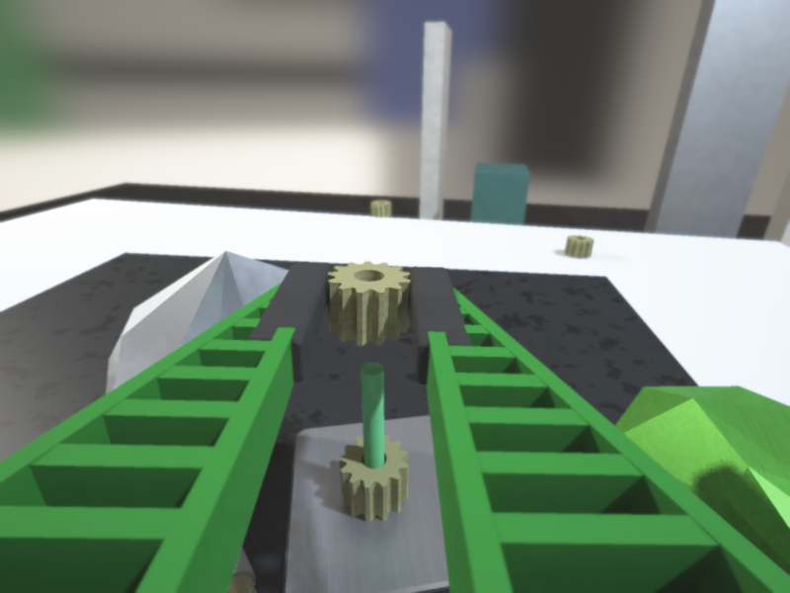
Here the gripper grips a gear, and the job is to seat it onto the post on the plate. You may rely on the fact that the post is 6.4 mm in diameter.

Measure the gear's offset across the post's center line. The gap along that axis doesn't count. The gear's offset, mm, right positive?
-0.7 mm

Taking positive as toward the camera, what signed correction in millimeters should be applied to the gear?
+2.0 mm

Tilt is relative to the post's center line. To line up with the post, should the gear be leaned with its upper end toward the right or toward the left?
Its upper end should be leaned toward the left.

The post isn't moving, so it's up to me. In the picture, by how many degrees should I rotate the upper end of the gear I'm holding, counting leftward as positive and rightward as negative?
2°
